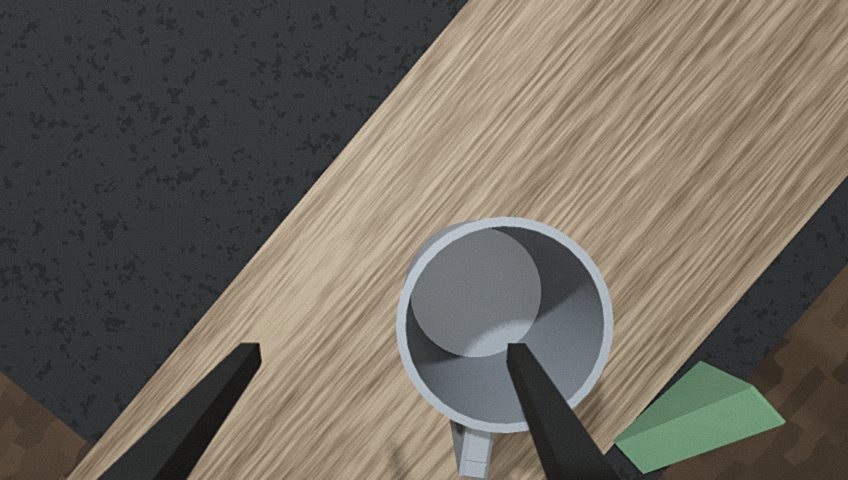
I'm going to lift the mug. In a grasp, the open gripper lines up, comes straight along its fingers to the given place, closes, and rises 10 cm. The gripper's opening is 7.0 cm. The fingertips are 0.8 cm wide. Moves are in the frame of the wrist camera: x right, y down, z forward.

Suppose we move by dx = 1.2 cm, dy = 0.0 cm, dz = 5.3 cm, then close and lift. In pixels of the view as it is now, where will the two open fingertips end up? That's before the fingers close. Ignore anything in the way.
(343, 314) and (507, 315)

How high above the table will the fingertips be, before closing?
5.9 cm

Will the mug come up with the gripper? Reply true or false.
true

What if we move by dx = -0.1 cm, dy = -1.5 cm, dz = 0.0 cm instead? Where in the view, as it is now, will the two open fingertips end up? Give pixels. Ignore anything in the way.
(256, 300) and (502, 301)

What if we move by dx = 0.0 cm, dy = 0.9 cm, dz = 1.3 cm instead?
(277, 367) and (498, 367)

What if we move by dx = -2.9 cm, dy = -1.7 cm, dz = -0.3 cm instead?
(148, 295) and (403, 296)
